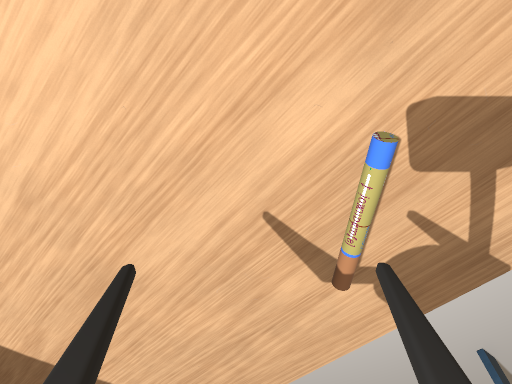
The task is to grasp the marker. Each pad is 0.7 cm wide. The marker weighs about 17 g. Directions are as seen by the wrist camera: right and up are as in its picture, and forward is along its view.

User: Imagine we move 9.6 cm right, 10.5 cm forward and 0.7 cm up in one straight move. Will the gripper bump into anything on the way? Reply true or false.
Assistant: false

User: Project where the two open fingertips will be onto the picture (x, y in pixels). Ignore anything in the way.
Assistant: (318, 226) and (455, 225)

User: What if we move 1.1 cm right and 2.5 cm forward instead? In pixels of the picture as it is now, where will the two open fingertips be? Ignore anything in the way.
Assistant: (175, 257) and (380, 256)

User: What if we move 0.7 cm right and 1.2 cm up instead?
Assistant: (152, 240) and (393, 238)
